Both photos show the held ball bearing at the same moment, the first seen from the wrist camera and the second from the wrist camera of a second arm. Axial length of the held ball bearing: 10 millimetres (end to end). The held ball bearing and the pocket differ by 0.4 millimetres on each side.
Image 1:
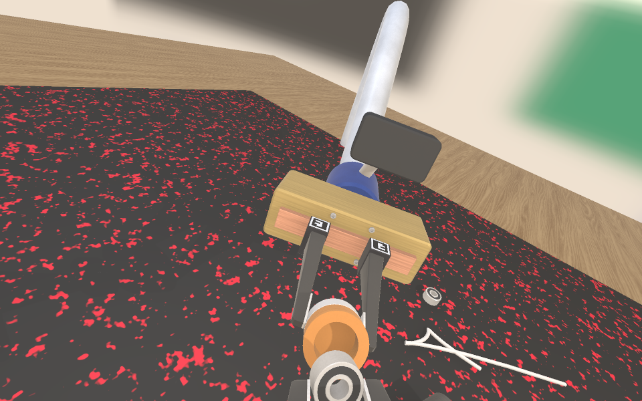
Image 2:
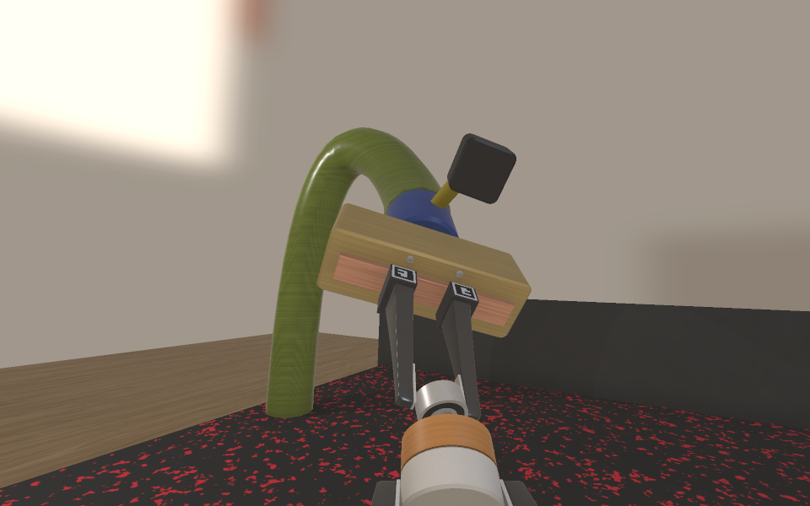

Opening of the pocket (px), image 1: (336, 344)
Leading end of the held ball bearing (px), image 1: (333, 375)
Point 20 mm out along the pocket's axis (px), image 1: (340, 364)
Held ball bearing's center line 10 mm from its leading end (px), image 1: (339, 388)
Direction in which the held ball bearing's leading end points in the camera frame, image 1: [-0.22, 0.04, 0.98]
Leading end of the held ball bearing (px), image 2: (443, 417)
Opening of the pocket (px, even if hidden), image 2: (446, 443)
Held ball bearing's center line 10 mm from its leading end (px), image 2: (438, 397)
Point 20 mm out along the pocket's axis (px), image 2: (442, 397)
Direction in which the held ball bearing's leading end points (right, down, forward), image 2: [0.16, 0.50, -0.85]
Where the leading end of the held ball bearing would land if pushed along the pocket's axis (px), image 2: (446, 454)
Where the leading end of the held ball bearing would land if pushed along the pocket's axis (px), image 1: (331, 358)
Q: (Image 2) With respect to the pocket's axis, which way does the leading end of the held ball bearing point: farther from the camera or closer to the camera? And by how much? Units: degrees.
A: Farther, 2.2 degrees
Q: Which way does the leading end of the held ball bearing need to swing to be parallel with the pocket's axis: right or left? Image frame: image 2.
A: Left
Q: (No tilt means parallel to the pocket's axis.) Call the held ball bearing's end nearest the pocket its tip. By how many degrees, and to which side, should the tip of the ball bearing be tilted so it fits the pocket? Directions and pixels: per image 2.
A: 9.3° to the left
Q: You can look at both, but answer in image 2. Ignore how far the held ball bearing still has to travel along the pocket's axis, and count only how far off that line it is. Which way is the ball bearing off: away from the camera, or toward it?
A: away
